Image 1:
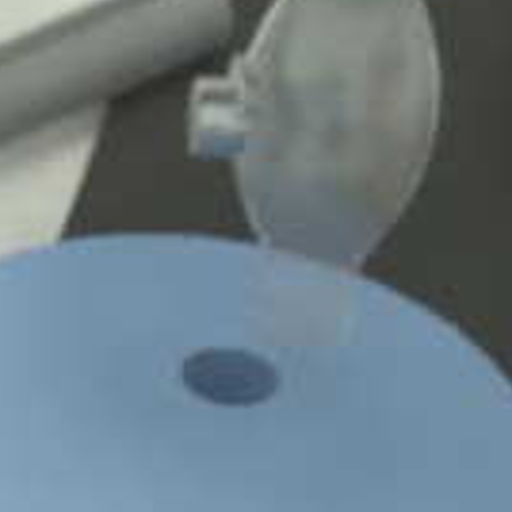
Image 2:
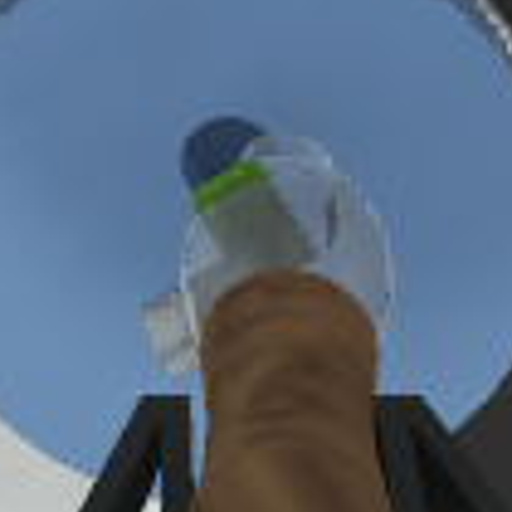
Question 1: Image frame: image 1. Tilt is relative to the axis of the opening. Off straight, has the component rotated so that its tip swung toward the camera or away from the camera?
Toward the camera

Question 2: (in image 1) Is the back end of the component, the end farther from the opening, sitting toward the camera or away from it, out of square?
Away from it

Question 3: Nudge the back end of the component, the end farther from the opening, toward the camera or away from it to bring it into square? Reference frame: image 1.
Toward the camera

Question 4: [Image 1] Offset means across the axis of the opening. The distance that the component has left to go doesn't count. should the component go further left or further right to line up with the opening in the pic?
further left
